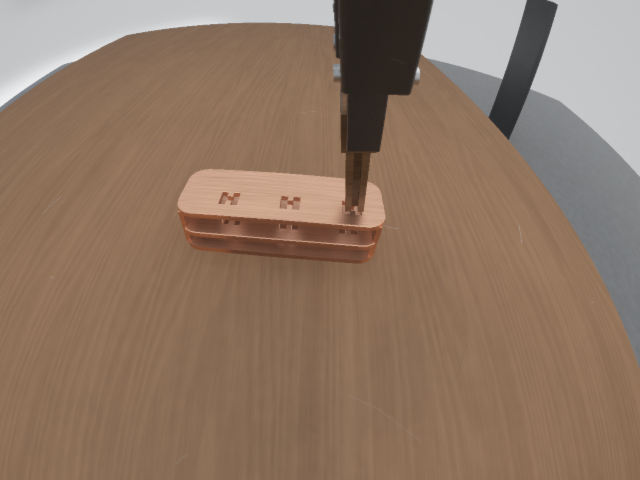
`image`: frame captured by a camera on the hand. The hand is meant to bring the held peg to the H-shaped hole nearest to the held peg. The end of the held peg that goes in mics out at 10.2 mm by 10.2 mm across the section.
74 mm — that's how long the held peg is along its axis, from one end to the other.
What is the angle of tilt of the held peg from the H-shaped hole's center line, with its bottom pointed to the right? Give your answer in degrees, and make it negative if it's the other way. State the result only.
4
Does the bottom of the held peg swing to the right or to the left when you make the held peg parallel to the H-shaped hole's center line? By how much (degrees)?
Left, 4°
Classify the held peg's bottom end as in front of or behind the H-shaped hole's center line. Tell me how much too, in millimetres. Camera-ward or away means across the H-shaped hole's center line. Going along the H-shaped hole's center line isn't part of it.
Behind, 0.8 mm
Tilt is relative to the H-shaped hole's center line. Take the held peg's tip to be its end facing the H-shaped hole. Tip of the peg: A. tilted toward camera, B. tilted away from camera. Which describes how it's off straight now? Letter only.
B
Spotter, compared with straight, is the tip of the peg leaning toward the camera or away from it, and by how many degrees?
Away from the camera, 20°
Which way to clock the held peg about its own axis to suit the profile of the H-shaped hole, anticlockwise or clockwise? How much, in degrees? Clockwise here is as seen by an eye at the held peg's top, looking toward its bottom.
0°
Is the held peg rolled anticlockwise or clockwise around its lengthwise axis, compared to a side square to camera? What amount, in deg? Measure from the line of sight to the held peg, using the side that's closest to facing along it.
Anticlockwise, 5°
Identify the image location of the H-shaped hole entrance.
(352, 207)
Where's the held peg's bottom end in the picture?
(354, 203)
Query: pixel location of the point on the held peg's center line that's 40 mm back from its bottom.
(357, 158)
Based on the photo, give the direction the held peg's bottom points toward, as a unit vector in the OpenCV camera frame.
[0.07, 0.41, 0.91]
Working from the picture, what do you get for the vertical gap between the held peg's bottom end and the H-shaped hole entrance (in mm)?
2.5 mm
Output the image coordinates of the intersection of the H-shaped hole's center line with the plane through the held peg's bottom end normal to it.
(352, 204)
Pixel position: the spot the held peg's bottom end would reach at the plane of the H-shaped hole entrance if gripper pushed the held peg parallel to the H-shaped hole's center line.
(353, 207)
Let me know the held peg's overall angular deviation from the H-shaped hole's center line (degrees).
20°
